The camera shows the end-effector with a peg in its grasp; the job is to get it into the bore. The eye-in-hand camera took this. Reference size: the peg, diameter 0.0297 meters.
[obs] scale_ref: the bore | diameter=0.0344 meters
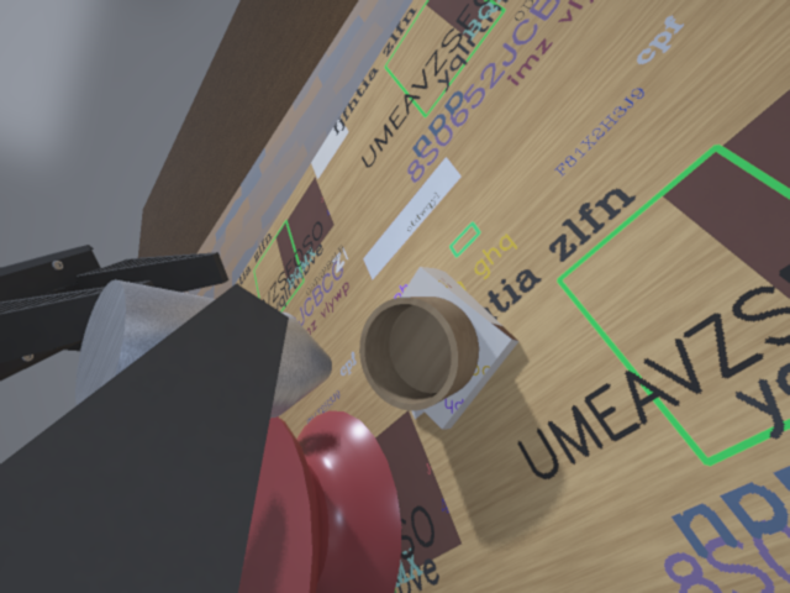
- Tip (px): [322, 367]
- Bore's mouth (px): [405, 353]
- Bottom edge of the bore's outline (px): [417, 403]
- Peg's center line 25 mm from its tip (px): [250, 361]
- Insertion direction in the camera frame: [0.52, -0.01, 0.85]
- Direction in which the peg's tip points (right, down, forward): [0.65, 0.19, 0.73]
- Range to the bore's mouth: 14.0 cm
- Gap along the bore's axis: 22.9 mm
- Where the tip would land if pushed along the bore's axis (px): [364, 357]
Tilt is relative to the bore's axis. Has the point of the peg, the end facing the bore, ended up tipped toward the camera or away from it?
Toward the camera
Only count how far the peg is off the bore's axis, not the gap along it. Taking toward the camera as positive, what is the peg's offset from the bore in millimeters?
-17.0 mm
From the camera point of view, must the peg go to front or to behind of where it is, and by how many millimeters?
To front, 17.0 mm
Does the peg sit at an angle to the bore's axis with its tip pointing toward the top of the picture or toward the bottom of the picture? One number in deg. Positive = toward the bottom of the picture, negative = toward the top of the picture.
14.1
